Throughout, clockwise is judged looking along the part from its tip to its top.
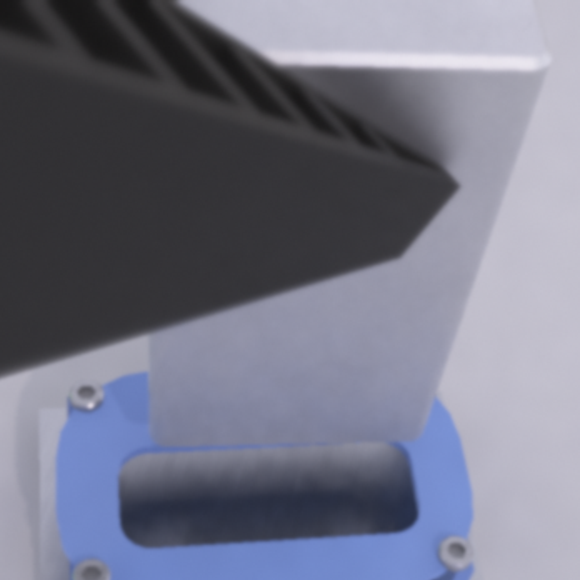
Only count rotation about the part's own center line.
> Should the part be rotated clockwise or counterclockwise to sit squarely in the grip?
Clockwise
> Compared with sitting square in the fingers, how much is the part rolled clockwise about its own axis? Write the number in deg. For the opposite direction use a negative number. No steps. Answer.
-29
